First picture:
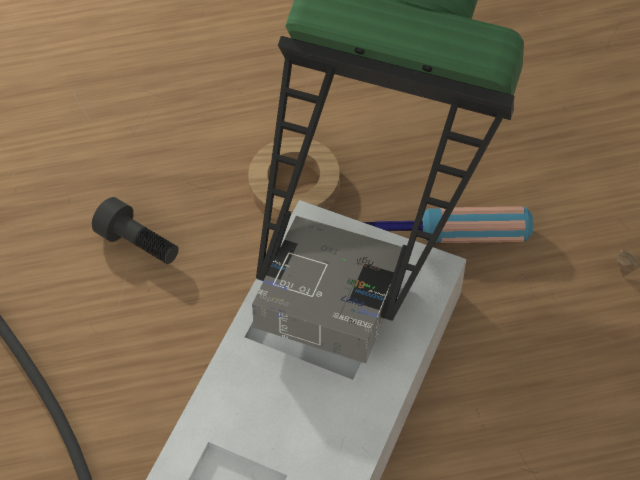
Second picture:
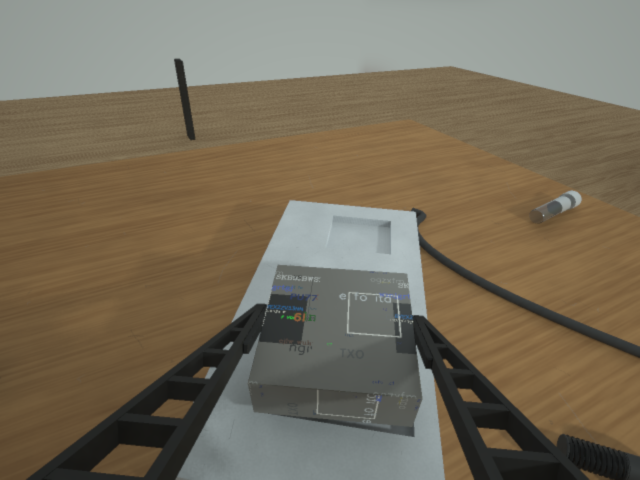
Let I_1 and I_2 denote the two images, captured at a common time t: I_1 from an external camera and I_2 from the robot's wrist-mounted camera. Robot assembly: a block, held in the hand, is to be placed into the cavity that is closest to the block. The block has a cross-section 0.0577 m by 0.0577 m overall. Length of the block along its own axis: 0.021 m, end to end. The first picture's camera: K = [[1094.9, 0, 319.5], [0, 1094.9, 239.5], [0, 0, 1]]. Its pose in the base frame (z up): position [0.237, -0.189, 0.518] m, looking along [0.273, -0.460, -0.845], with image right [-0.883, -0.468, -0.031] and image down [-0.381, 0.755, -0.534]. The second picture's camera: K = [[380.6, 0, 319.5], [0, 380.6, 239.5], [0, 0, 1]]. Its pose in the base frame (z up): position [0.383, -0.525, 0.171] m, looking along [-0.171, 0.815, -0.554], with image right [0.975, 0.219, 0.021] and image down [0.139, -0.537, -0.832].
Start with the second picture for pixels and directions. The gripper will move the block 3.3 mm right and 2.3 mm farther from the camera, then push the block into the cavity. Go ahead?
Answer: No. Swing the block's top 6° farther from the camera, pivoting on its bottom. Twist it 4° clockwise, as seen from its top. Then make that move, and push it straight in.
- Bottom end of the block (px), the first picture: [329, 299]
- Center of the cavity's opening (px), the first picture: [322, 309]
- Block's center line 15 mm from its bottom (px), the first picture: [330, 281]
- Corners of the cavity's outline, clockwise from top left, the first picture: [293, 244], [398, 283], [353, 379], [244, 337]
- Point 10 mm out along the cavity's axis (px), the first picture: [321, 300]
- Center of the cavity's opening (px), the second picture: [343, 361]
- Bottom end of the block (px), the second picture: [336, 351]
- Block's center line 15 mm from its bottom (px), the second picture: [337, 329]
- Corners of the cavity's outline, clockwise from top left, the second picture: [292, 307], [408, 321], [414, 437], [259, 412]
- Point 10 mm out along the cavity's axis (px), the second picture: [344, 346]
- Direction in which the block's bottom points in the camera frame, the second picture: [-0.01, 0.77, 0.64]
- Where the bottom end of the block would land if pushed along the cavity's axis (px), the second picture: [335, 364]
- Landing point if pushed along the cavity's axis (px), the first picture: [330, 308]
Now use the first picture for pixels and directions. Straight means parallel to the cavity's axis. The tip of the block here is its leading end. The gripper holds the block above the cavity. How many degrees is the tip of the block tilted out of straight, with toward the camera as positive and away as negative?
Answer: +6°
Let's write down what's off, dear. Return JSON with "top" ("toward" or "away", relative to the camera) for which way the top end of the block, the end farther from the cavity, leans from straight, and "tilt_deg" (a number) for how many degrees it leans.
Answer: {"top": "away", "tilt_deg": 6}
